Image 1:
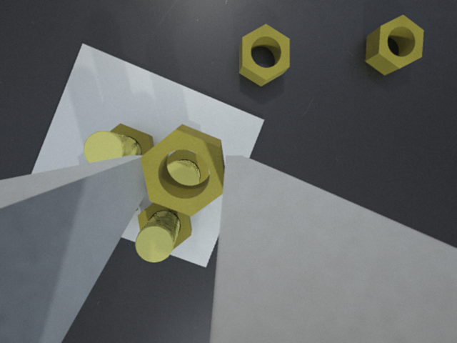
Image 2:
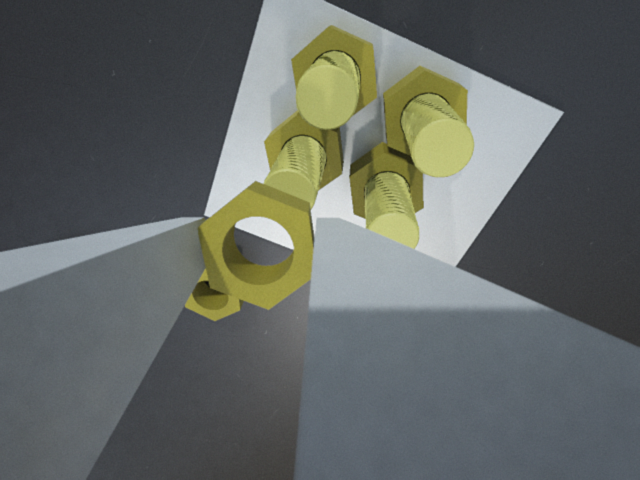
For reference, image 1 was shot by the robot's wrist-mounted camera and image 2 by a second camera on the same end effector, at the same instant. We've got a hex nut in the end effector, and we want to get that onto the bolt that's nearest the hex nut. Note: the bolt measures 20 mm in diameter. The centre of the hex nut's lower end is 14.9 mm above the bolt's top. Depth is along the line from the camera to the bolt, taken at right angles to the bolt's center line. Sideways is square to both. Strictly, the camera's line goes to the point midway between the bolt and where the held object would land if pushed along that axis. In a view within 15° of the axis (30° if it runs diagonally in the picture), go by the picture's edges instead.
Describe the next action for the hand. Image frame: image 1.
Tilt the hex nut's back end 5.1° right and 13.7° up in the image, pivoting on its leading end. Move the hex nut 6 mm left and 8 mm down in the image. Then guide it straight on.

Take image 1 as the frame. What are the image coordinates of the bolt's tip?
[179, 179]

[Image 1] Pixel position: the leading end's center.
[189, 164]

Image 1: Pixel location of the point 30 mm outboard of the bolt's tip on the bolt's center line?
[174, 184]

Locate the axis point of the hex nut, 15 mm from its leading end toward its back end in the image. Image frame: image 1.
[184, 173]

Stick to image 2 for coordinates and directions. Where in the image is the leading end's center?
[265, 236]

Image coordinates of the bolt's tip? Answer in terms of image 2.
[288, 195]

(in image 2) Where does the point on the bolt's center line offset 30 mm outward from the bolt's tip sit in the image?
[271, 237]

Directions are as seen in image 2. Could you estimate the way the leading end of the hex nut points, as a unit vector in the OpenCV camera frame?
[0.00, -0.28, 0.96]

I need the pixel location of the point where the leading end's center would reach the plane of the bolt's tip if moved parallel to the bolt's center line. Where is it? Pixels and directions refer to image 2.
[274, 216]

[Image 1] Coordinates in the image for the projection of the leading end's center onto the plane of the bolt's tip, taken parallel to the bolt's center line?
[190, 163]
